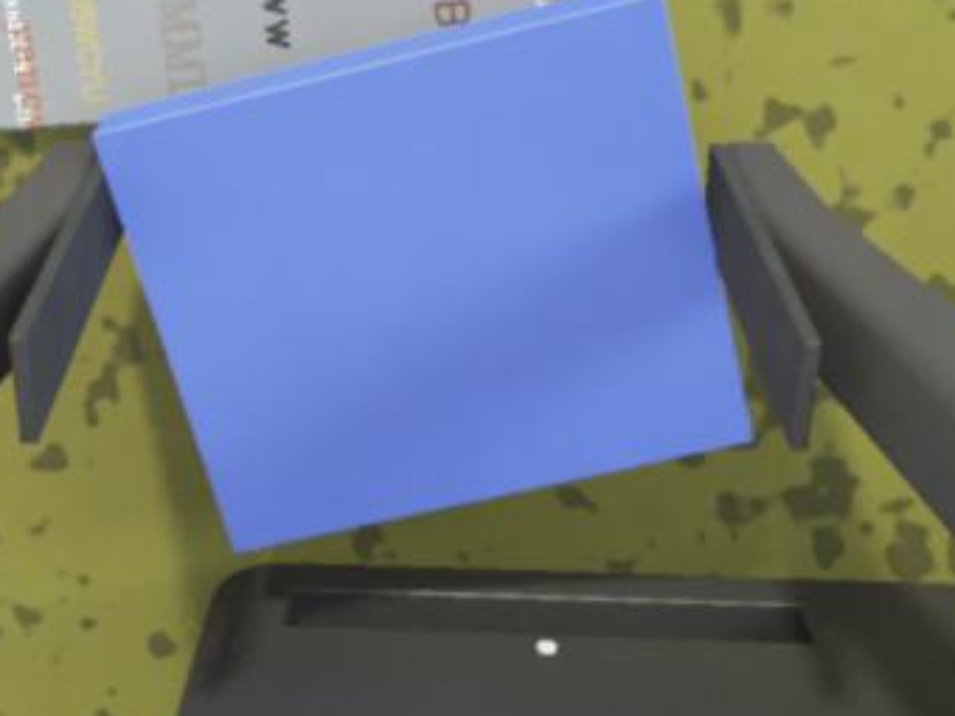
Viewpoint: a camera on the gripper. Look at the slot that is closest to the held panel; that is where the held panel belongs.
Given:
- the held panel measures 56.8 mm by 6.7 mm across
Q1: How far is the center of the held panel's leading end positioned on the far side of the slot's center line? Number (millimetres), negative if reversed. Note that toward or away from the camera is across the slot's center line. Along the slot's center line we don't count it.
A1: -1
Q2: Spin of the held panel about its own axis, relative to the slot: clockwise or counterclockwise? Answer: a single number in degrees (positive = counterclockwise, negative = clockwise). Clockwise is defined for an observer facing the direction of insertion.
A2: 2
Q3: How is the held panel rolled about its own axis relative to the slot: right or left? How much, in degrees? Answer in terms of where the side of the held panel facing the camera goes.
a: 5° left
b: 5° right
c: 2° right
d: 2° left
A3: c
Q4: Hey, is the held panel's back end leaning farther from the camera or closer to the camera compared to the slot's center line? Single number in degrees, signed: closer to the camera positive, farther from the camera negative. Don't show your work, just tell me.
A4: 6
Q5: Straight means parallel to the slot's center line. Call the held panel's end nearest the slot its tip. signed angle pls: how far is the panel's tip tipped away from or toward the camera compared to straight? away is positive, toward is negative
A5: +6°
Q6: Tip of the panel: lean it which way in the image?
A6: Left
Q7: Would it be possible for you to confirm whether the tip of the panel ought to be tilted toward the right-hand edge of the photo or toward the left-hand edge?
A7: It ought to be tilted toward the left-hand edge.
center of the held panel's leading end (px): [487, 482]
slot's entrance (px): [543, 614]
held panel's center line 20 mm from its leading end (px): [444, 321]
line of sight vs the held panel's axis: 59°
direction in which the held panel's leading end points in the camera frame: [0.26, 0.91, 0.33]
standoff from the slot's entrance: 16 mm
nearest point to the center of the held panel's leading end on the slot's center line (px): [547, 481]
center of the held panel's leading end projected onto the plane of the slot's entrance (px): [484, 615]
